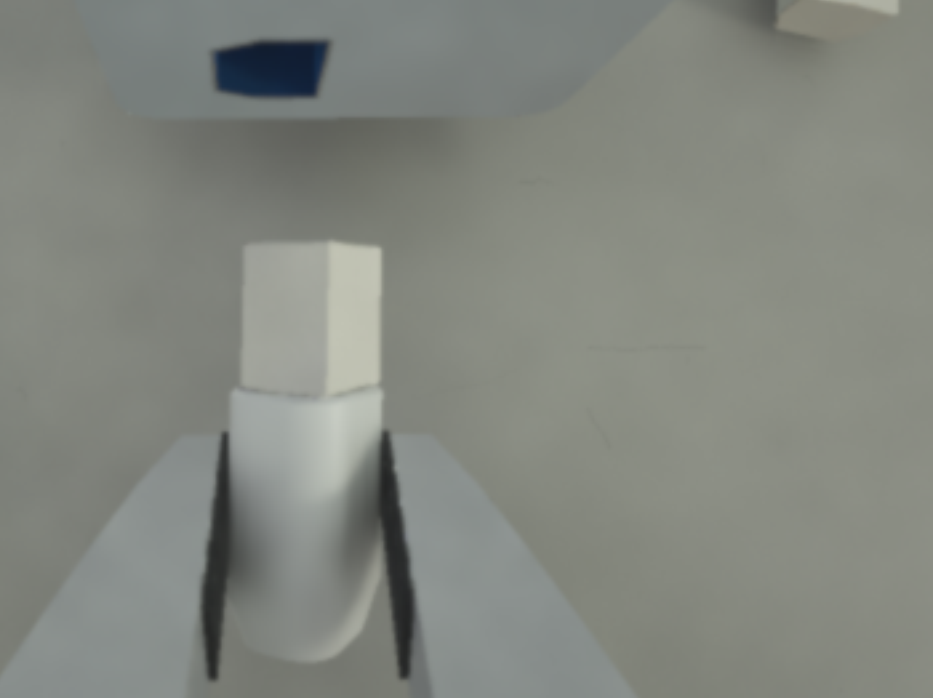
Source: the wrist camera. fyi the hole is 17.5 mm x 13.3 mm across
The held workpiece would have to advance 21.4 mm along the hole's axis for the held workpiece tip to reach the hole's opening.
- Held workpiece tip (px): (310, 244)
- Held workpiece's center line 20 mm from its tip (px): (308, 404)
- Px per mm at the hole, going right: 8.0
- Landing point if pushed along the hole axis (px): (305, 84)
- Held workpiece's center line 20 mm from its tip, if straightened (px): (316, 406)
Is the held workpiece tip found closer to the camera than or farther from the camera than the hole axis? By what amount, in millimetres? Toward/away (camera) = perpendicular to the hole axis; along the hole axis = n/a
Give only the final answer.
4.5 mm farther
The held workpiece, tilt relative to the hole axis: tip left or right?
Right
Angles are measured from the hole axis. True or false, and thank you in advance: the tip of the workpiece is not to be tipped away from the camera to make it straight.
False
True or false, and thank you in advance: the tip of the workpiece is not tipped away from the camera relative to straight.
True
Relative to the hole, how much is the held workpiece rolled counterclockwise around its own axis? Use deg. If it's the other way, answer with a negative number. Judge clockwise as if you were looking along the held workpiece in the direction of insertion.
30
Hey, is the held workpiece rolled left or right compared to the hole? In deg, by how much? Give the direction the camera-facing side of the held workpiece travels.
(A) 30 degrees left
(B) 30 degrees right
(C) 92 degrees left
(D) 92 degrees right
A
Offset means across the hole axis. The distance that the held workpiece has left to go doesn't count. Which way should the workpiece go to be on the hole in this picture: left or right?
left
